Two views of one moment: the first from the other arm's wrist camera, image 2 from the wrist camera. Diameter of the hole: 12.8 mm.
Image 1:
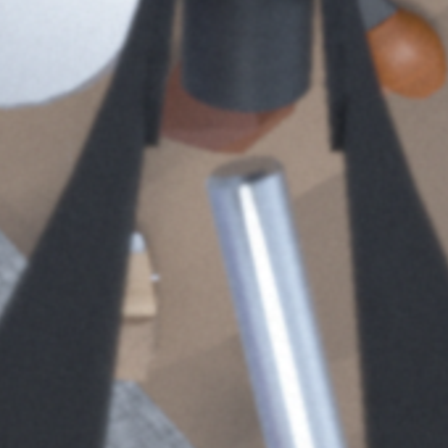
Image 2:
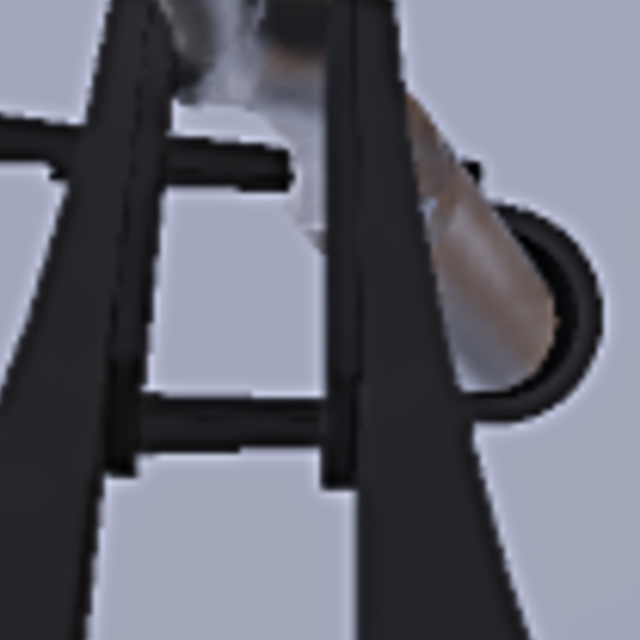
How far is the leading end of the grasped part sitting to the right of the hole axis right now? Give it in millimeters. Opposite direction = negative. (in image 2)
-1.5
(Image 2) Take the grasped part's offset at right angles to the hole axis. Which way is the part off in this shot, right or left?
It's off to the left.
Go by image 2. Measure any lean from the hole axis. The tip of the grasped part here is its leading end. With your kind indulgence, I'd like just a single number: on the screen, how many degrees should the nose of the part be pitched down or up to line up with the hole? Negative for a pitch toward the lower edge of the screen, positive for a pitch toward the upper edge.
+15.0°
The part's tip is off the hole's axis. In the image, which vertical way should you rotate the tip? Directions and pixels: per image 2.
Up
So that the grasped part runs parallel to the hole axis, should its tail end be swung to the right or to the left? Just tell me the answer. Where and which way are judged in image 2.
right
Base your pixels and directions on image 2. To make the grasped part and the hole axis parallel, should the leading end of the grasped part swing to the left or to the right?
left
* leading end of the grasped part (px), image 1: (242, 166)
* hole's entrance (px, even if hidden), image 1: (246, 82)
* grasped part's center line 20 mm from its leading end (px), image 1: (277, 313)
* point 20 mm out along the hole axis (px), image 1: (242, 217)
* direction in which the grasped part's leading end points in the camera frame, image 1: [-0.22, -0.97, -0.07]
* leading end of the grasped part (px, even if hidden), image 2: (486, 323)
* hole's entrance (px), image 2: (495, 314)
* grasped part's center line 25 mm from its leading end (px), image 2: (422, 244)
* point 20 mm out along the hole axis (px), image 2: (518, 330)
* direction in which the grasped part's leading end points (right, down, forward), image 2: [0.26, 0.36, 0.90]
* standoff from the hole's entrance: 11.3 mm
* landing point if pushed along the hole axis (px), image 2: (475, 314)
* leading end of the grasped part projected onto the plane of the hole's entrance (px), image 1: (245, 87)
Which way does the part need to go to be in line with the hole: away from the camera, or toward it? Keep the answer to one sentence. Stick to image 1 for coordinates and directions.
It needs to go away from the camera.
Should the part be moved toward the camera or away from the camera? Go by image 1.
away from the camera
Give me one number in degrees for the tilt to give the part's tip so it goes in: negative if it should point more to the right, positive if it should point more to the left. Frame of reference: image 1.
-14.4°
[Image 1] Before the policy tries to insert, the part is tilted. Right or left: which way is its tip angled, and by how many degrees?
Left, 14.4 degrees
